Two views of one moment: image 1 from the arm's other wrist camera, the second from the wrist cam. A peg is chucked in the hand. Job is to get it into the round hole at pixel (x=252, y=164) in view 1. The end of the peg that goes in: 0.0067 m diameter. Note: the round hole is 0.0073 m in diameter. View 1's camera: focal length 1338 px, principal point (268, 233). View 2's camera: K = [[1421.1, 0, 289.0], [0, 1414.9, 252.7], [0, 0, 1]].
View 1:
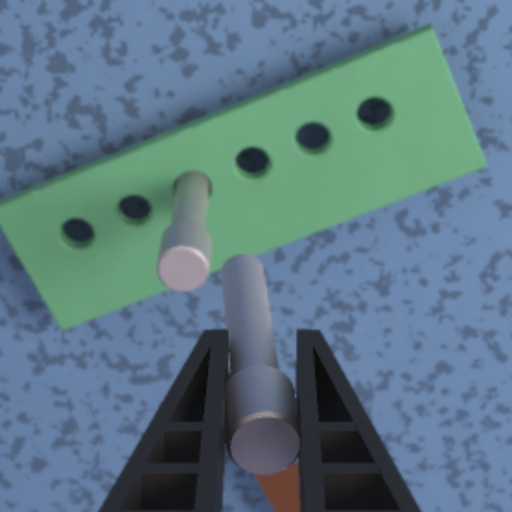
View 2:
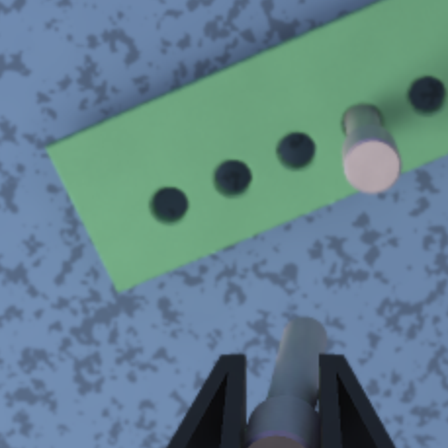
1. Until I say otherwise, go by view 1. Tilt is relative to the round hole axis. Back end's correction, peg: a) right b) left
b

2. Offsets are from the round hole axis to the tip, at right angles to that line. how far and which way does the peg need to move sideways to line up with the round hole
1.2 mm right

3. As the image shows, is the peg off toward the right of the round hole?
No

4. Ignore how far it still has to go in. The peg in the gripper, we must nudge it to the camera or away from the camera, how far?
Away from the camera, 12.6 mm.
